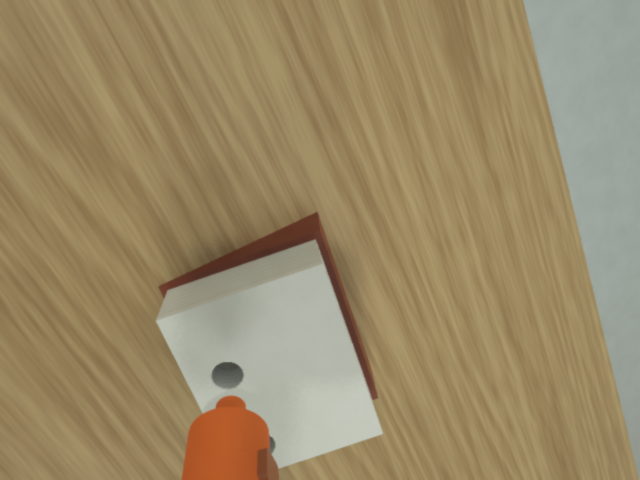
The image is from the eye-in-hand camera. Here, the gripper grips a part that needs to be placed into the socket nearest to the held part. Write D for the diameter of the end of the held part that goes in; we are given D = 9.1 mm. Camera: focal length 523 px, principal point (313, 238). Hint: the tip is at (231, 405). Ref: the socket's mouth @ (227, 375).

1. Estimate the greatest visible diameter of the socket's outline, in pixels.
32 px
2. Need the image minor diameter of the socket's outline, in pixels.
27 px
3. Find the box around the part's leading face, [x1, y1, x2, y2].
[216, 395, 245, 415]
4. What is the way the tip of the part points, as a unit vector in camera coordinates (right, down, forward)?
[-0.09, -0.49, 0.87]
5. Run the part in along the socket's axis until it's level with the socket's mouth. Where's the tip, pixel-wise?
(233, 378)
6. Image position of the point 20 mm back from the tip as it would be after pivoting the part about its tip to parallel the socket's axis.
(227, 453)
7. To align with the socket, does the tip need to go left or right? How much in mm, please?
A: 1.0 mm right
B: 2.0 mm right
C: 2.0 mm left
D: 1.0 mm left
C
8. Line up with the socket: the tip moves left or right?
left
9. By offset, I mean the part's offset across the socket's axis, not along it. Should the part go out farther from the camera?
No
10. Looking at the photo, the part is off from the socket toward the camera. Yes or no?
No
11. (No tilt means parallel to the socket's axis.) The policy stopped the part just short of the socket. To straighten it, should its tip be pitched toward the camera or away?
Its tip should be pitched away from the camera.
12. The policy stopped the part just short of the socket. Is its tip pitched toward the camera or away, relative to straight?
Its tip is pitched toward the camera.
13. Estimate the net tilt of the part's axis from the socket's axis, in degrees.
10°
